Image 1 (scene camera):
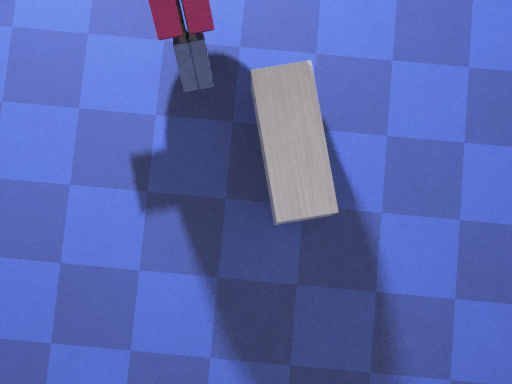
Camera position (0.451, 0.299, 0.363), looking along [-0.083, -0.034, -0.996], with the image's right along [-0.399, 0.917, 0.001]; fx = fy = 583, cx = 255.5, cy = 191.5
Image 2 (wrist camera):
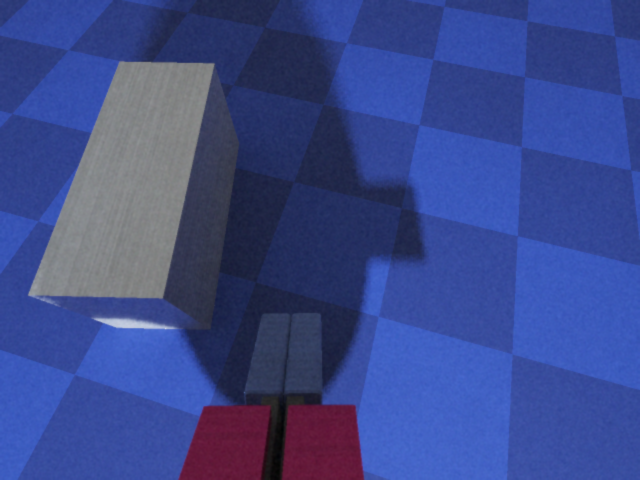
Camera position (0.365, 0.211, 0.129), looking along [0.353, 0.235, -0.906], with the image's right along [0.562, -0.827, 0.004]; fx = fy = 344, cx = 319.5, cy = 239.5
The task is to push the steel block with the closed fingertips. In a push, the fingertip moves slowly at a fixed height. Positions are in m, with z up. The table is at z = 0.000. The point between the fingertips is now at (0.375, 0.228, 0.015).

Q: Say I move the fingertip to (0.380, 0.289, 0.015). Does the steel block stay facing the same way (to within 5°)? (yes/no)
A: no

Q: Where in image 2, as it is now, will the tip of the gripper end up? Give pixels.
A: (166, 233)
